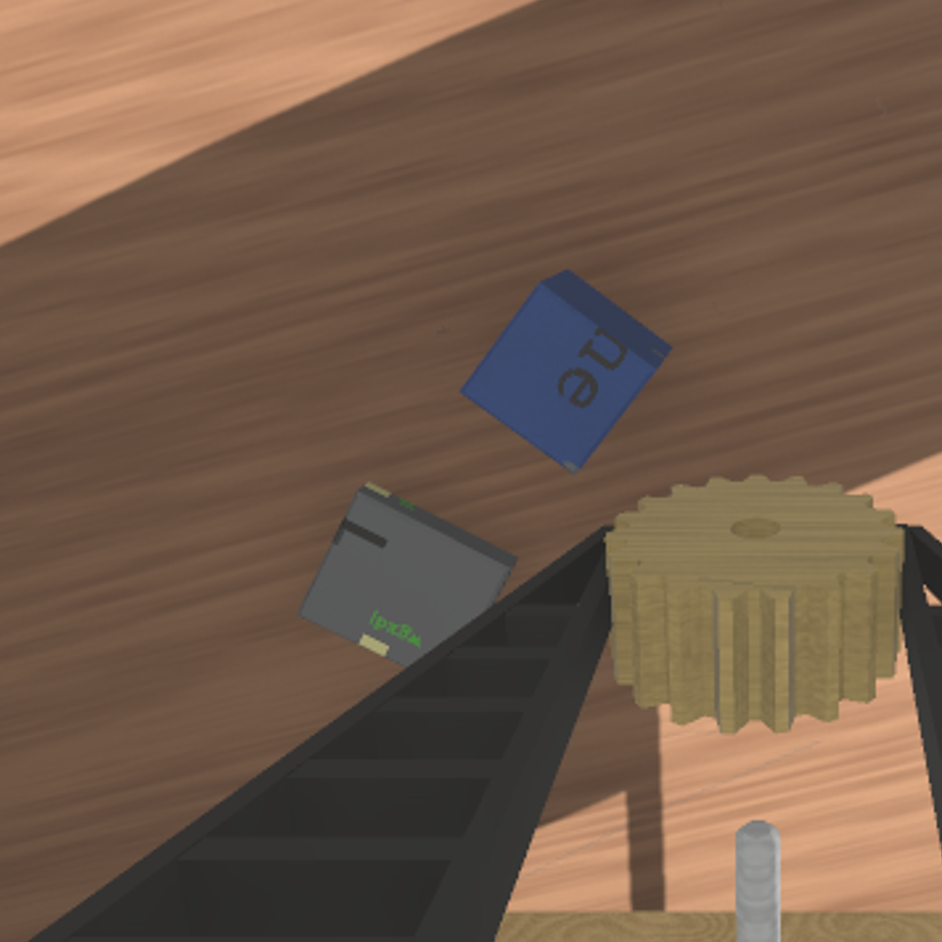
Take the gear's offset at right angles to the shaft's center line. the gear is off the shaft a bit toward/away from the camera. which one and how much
away, 1.6 mm
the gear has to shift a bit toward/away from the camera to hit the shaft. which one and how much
toward, 1.6 mm
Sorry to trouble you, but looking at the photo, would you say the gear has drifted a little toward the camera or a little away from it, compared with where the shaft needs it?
away
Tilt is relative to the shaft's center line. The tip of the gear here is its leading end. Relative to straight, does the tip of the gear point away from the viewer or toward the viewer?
away
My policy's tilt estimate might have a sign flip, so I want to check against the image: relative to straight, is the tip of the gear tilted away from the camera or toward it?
The tip is tilted away from the camera.
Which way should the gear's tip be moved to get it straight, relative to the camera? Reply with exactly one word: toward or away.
toward
